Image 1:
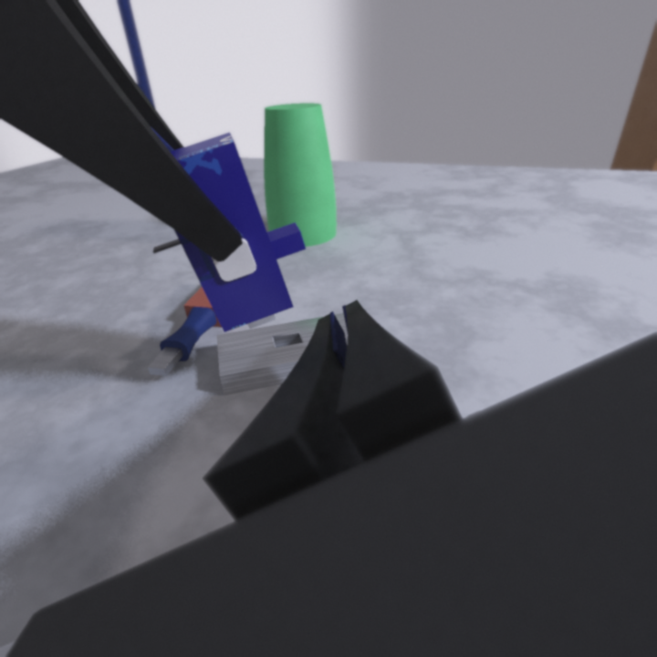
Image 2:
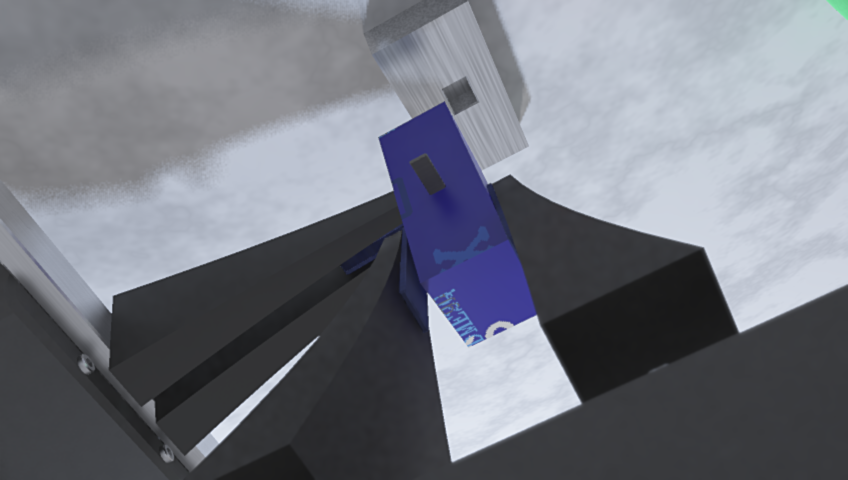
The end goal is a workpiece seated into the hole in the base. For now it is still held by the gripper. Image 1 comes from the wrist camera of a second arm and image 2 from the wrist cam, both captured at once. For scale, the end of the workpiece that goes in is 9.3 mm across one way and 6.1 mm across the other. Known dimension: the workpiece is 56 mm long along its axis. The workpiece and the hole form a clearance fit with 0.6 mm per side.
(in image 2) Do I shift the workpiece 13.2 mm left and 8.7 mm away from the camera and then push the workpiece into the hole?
No. That move goes the wrong way. Swing the workpiece's rear end 12.0° away from the camera, pivoting on its tip. Move the workpiece 13.2 mm right and 8.7 mm away from the camera. Then push it straight in.
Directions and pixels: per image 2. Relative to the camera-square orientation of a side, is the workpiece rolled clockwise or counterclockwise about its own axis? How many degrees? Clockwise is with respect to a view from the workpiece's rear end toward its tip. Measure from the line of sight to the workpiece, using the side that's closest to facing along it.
7.6° counterclockwise
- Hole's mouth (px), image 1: (287, 339)
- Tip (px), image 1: (261, 320)
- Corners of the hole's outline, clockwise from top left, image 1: (273, 336), (299, 332), (302, 342), (275, 347)
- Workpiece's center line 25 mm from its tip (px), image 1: (234, 254)
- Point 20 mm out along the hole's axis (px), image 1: (282, 294)
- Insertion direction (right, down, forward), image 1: [0.05, 0.83, 0.55]
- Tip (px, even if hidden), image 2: (426, 141)
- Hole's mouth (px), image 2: (460, 96)
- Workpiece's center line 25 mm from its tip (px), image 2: (449, 199)
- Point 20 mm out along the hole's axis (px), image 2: (484, 144)
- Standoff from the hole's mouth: 18.4 mm
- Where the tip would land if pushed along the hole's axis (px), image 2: (407, 95)
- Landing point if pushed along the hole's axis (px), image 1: (268, 362)
